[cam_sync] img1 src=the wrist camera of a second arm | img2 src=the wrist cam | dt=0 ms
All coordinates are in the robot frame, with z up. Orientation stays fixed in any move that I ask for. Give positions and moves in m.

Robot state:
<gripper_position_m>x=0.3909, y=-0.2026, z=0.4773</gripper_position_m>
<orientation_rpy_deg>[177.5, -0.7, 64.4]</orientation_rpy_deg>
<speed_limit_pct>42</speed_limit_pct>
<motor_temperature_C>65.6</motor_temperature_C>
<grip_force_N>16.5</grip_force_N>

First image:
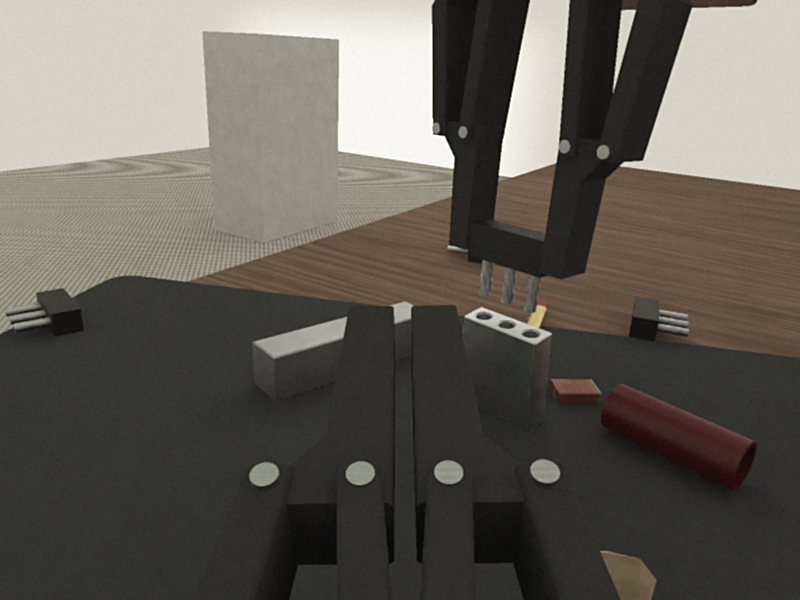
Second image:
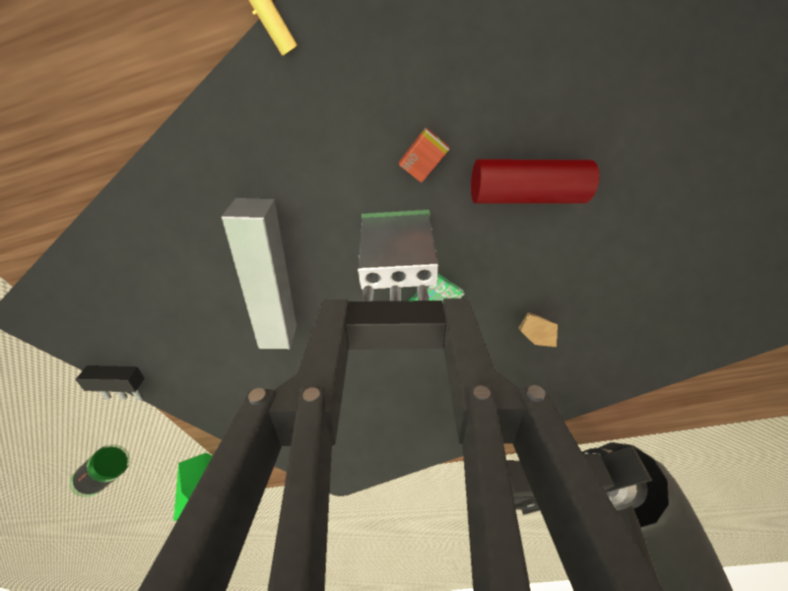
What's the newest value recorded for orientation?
[177.5, -0.7, 64.4]

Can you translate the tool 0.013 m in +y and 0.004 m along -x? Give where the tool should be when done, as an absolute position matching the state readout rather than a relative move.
x=0.3869, y=-0.1896, z=0.4773
